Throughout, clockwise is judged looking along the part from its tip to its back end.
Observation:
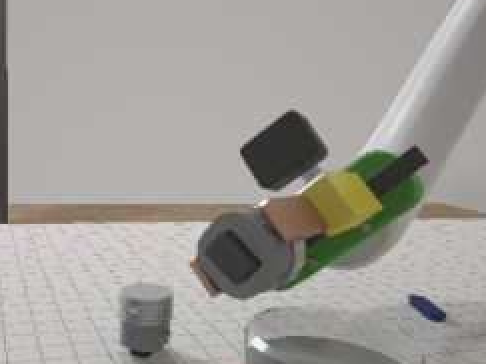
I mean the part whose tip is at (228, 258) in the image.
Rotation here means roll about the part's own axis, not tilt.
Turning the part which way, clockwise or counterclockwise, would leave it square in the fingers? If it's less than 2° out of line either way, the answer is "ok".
Clockwise
